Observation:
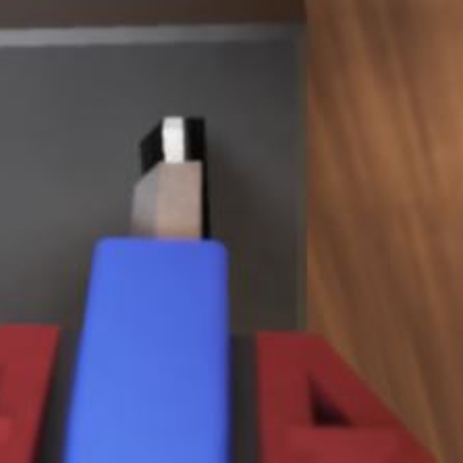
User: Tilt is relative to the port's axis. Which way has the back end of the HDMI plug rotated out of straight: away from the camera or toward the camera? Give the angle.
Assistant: Toward the camera, 2°
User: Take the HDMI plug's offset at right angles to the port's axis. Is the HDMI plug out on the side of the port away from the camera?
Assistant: No
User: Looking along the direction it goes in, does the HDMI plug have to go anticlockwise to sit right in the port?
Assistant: Yes
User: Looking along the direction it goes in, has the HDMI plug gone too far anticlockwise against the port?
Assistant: No
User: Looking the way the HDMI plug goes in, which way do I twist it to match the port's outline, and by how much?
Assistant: Counterclockwise, 3°
